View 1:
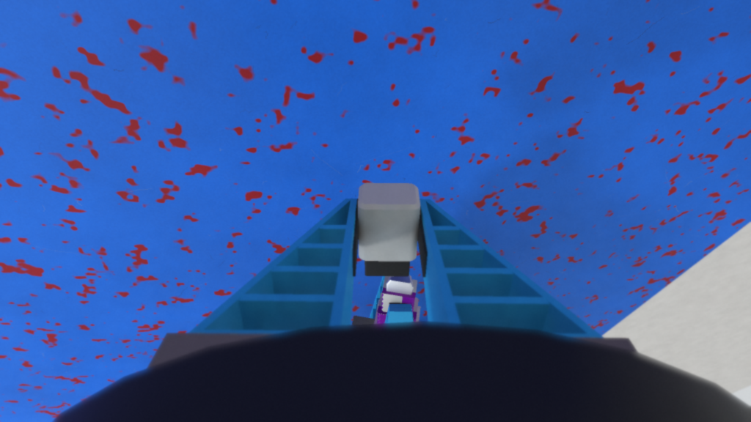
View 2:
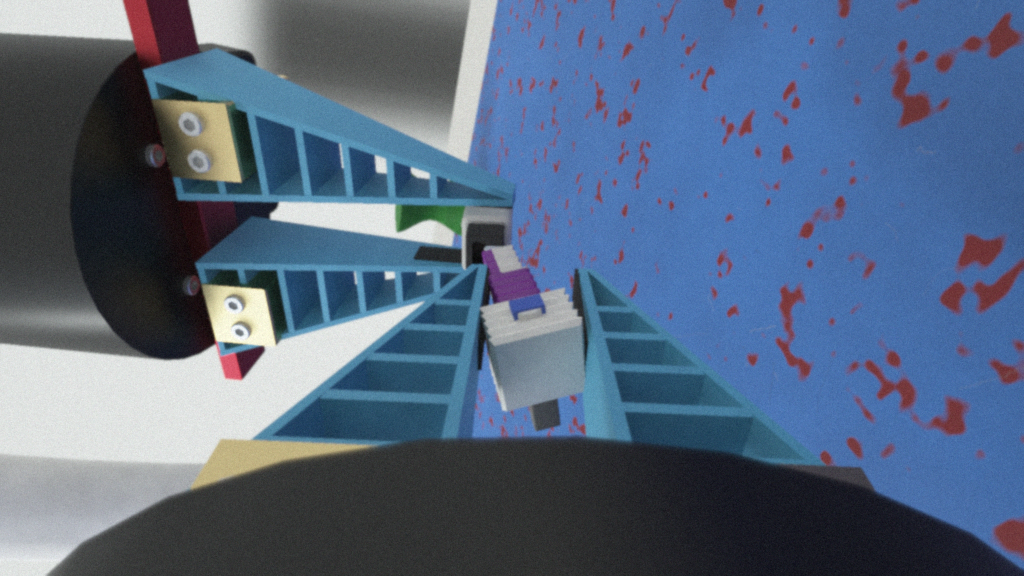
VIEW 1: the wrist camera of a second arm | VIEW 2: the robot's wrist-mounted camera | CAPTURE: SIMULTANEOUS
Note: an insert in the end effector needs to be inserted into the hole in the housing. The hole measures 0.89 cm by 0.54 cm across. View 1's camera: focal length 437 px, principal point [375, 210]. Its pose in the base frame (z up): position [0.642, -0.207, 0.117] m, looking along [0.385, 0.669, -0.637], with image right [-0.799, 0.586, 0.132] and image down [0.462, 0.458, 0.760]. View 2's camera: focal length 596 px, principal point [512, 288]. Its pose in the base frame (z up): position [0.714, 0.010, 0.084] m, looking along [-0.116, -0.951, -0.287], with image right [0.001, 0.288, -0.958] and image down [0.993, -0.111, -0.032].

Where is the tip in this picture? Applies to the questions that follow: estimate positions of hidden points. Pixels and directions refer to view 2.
[495, 256]
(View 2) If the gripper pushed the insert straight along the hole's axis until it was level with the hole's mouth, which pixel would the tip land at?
[497, 243]
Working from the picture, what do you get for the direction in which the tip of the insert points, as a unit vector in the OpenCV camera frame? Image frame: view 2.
[-0.21, -0.51, 0.84]
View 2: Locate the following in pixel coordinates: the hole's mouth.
[484, 259]
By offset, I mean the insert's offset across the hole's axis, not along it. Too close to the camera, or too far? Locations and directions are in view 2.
Too close.
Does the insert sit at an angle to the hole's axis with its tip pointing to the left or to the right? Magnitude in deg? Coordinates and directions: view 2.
Left, 14°
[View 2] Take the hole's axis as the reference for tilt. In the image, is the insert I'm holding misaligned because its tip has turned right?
No
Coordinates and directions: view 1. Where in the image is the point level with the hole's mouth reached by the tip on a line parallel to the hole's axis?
[401, 260]
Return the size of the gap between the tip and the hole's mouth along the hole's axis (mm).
6.5 mm
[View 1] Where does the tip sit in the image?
[400, 277]
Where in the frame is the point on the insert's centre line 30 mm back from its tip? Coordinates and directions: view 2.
[530, 339]
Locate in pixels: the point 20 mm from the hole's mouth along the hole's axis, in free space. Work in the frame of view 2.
[477, 307]
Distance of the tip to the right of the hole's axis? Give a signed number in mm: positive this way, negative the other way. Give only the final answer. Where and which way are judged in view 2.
+2.4
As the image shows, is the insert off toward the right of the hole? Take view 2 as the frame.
Yes
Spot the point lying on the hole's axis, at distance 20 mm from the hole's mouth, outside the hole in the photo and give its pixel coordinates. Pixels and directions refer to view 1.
[385, 316]
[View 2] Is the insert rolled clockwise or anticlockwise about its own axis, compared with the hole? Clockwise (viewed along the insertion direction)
Anticlockwise
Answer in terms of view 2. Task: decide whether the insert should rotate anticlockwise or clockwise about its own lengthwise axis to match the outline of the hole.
Clockwise
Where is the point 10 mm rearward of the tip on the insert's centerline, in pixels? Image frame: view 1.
[399, 294]
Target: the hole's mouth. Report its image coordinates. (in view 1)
[386, 266]
